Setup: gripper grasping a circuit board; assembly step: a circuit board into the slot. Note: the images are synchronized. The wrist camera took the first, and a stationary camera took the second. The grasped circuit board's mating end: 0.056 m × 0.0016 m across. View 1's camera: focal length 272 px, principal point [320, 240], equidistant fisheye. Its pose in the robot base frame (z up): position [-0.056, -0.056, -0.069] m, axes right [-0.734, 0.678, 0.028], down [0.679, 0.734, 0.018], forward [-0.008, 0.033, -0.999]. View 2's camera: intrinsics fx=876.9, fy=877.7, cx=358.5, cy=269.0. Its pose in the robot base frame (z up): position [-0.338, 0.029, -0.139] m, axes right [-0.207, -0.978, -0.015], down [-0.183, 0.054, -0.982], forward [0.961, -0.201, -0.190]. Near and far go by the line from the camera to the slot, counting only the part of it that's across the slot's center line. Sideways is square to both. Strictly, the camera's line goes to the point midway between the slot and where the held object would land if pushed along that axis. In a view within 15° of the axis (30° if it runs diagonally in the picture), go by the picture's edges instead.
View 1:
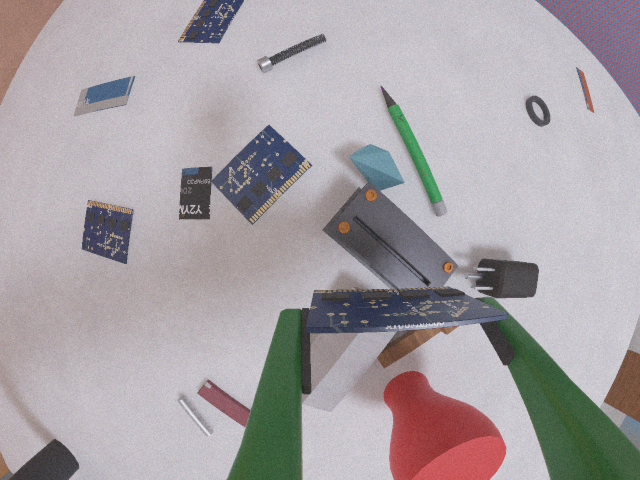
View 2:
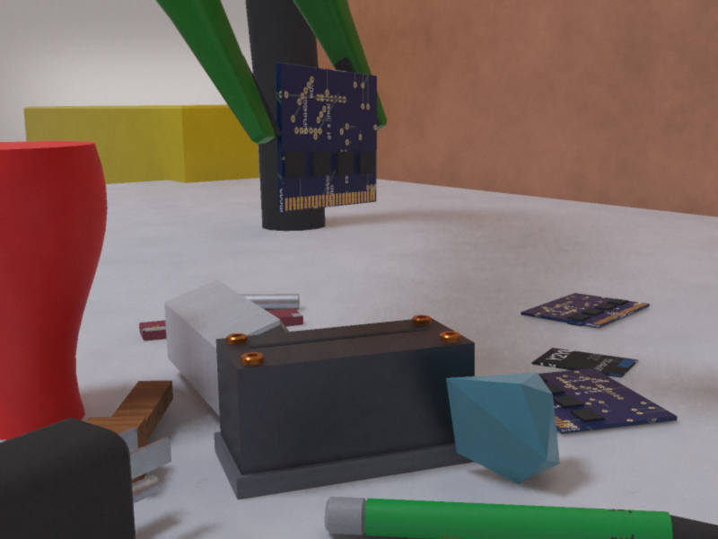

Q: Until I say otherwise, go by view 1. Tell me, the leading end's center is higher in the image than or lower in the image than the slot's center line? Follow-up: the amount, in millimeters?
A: Lower, 17.9 mm

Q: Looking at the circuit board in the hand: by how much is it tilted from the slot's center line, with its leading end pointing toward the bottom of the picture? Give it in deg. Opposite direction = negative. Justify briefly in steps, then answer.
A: Leading end at [384, 290]
30 mm back along its center line: [405, 312]
If it were straight, that would be at [410, 310]
The difference has a component of 3.3 px toward the bottom of the picture
At about 3.39 px/mm, that's 3.3 / 3.39 = 1.0 mm
Its back end leans asin(1.0 / 30) = 2° that way, so its leading end points toward the top of the picture
So: -2

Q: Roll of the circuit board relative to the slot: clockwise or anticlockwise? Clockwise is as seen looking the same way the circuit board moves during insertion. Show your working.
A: Across its leading end, its midline runs from [316, 291] to [446, 288]
Matched to the slot, that would run from [332, 246] to [429, 329]
So it's rolled about 41° anticlockwise
So: Anticlockwise

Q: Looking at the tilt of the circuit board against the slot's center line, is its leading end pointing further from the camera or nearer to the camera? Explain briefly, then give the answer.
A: Leading end at [384, 290]
30 mm back along its center line: [405, 312]
If it were straight, that would be at [410, 310]
The difference has a component of 3.8 px nearer to the camera
At about 3.02 px/mm, that's 3.8 / 3.02 = 1.3 mm
Its back end leans asin(1.3 / 30) = 2° that way, so its leading end points further from the camera
So: Further

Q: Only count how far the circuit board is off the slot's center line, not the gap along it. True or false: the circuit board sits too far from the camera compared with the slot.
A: False

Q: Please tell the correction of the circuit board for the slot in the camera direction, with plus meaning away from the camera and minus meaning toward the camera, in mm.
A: +9.1 mm
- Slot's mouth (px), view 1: [394, 252]
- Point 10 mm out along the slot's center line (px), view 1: [399, 253]
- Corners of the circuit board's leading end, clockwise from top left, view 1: [316, 289], [446, 286], [446, 289], [316, 293]
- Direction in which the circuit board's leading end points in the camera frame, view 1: [0.02, -0.03, 1.00]
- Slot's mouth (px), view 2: [342, 337]
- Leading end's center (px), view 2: [331, 206]
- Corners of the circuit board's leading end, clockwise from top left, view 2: [279, 211], [371, 201], [375, 201], [284, 212]
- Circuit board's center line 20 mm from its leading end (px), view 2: [331, 143]
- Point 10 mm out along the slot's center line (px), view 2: [341, 305]
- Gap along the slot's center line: 38.0 mm
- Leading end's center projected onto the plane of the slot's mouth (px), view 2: [333, 321]
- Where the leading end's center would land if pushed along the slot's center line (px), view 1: [366, 276]

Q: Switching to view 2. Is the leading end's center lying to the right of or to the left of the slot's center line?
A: Left
